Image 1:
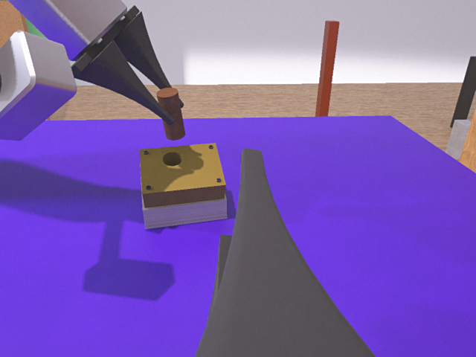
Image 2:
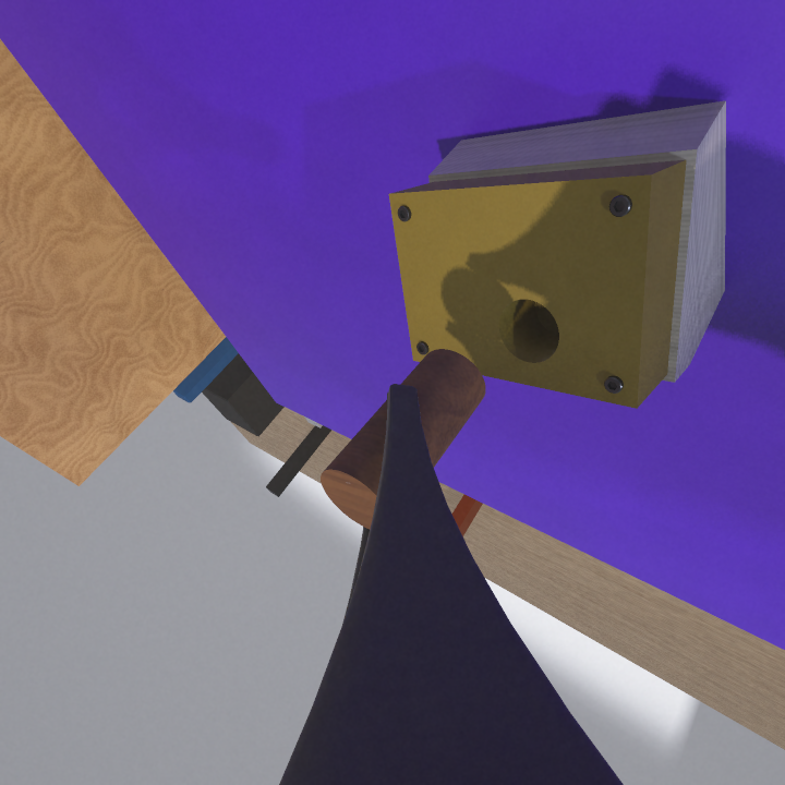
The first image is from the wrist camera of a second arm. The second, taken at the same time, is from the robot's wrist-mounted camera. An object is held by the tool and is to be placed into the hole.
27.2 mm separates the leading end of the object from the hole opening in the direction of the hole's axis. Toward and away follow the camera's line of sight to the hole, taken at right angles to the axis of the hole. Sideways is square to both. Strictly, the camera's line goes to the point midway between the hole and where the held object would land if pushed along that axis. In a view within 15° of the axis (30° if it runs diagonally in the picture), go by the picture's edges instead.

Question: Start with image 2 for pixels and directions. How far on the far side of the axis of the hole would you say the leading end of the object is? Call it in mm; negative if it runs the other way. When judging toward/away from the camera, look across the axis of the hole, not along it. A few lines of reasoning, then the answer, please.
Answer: Image 2: leading end at (453,378), hole at (527,331)
Image 1: leading end at (175,134), hole at (172,158)
Let g be the gap along the axis, d the offset away from image 2's camera, and s the offset downward in image 2
s ≈ -0.6 mm
In image 2 it looks 20.1 mm out along the axis: 0.6 g + 0.8 d = 20.1
In image 1 it looks 4.1 mm across the axis (right is positive): 0.77 d - 0.64 s = 4.1
Solving: g = 27.1 mm, d = 4.8 mm
Answer: 4.8
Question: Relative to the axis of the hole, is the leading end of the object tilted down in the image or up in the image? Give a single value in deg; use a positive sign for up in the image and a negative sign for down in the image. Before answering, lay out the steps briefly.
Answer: Leading end at (453,378)
30 mm back along its center line: (382,466)
If it were straight, that would be at (363,438)
The difference has a component of 35.0 px down in the image
At about 4.95 px/mm, that's 35.0 / 4.95 = 7.1 mm
Its rear end leans asin(7.1 / 30) = 14° that way, so its leading end points up in the image
Answer: 14
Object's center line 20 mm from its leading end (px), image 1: (171,114)
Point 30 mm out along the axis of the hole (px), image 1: (170,134)
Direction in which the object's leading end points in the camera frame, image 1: [0.06, 0.77, 0.64]
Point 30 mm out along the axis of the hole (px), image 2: (459,377)
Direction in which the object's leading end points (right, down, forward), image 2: [0.54, -0.61, 0.57]
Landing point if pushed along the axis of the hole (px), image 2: (514,338)
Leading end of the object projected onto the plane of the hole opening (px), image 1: (176,156)
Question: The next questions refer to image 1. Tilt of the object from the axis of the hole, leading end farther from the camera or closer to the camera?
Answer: Closer
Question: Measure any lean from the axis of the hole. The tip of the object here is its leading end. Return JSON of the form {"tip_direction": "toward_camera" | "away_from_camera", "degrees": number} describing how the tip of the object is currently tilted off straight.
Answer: {"tip_direction": "toward_camera", "degrees": 12}
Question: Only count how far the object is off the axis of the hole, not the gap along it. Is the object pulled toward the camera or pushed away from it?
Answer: pushed
